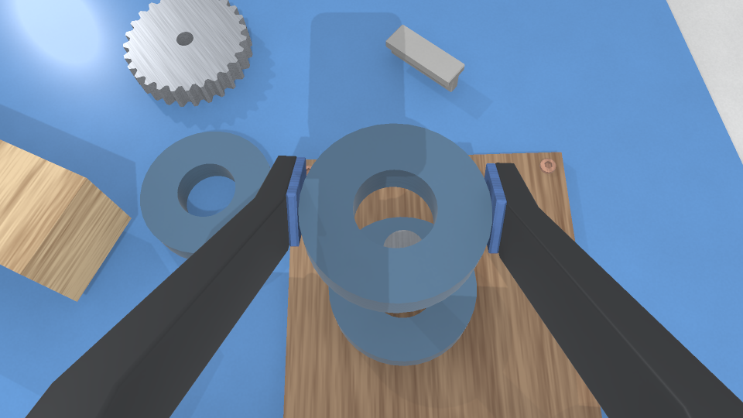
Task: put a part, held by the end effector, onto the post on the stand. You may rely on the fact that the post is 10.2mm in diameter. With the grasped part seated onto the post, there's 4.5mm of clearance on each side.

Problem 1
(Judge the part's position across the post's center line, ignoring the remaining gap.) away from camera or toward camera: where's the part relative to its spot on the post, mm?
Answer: away from camera, 5.2 mm
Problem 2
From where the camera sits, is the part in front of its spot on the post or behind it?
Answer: behind
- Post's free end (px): [403, 249]
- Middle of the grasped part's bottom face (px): [393, 223]
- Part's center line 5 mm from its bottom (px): [394, 215]
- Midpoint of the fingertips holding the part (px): [394, 184]
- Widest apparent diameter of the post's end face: 42 px
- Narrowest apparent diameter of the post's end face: 39 px
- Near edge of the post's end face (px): [403, 269]
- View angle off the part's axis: 21°
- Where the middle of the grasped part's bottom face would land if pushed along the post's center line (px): [393, 229]
